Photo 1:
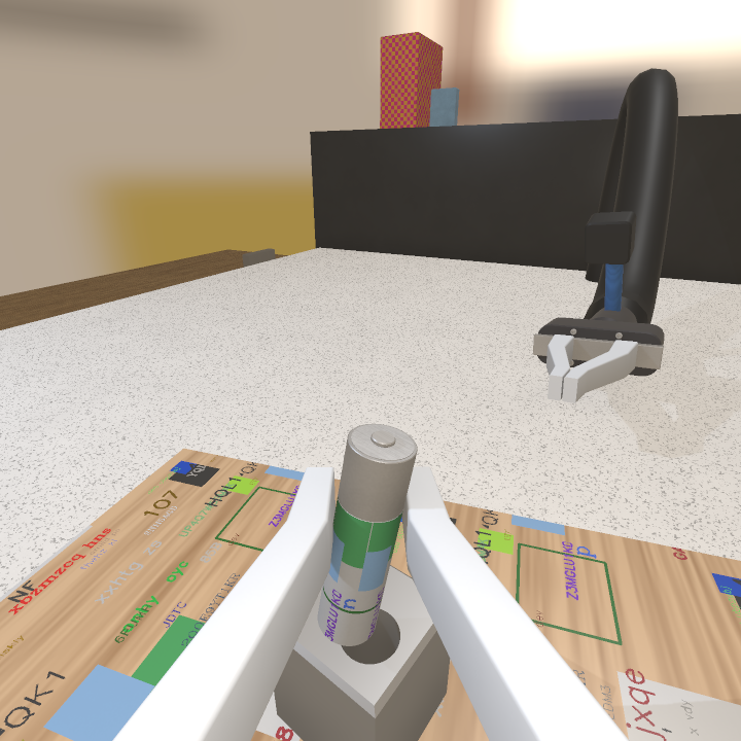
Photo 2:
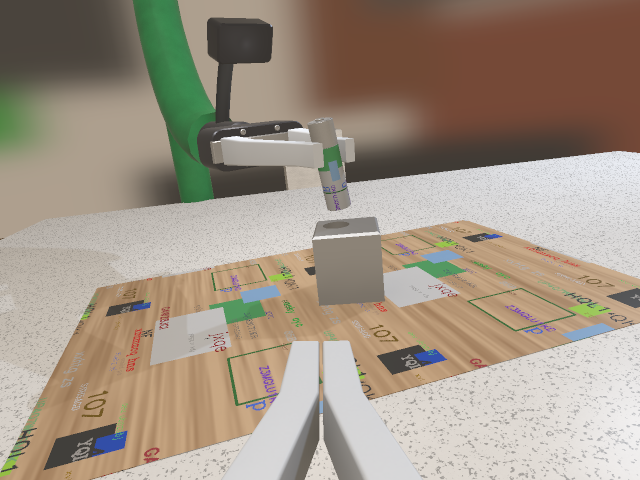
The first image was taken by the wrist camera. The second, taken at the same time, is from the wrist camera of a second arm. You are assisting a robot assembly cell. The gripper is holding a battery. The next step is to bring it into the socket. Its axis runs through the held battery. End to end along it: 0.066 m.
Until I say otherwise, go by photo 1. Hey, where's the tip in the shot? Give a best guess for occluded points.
(346, 618)
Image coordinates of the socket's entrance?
(369, 634)
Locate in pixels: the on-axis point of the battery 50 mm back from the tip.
(373, 488)
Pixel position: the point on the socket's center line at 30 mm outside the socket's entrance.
(369, 566)
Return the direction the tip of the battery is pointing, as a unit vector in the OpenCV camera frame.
[-0.16, 0.91, 0.38]
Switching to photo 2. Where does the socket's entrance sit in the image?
(336, 225)
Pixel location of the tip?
(339, 206)
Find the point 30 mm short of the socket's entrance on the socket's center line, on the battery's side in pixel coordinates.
(332, 185)
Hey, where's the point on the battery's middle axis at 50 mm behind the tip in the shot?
(324, 141)
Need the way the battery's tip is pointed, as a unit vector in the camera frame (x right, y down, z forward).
[0.22, 0.90, 0.38]
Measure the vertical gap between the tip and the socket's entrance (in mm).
12.2 mm
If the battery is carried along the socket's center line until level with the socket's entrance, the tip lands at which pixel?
(340, 222)
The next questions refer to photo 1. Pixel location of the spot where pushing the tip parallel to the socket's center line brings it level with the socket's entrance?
(347, 645)
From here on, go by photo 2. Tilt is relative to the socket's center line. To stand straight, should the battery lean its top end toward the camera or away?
away
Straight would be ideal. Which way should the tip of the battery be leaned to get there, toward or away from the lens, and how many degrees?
Toward the lens, 6°
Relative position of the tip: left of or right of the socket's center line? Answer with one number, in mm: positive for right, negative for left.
3.6
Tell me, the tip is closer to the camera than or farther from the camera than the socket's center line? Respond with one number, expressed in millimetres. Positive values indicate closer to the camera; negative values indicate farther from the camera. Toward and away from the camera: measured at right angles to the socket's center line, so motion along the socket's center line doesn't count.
-7.3
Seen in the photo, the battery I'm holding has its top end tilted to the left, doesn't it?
Yes
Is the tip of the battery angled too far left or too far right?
Too far right
